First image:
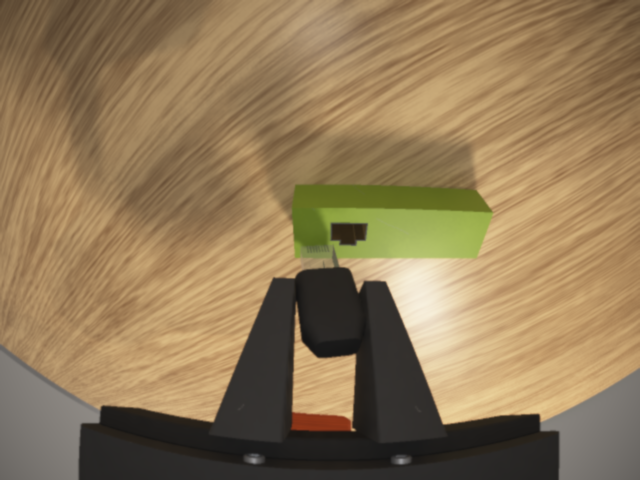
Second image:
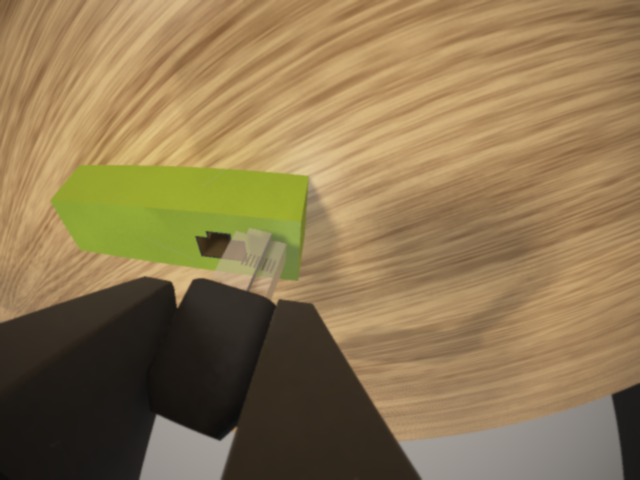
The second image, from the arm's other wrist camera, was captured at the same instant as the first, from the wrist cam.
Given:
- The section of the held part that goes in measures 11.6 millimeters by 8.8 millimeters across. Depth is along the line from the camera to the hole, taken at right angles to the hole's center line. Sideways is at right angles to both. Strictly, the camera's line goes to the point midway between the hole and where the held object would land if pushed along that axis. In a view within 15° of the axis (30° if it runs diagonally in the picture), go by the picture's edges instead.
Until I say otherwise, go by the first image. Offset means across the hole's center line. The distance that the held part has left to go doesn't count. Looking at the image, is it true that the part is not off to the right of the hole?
Yes
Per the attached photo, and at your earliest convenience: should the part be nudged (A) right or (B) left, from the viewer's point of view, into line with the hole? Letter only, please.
A
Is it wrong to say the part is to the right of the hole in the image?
Yes
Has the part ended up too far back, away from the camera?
Yes
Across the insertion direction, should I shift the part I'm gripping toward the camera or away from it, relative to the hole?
I should shift it toward the camera.
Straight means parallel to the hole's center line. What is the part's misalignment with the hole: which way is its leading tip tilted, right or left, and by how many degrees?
Left, 8.8 degrees
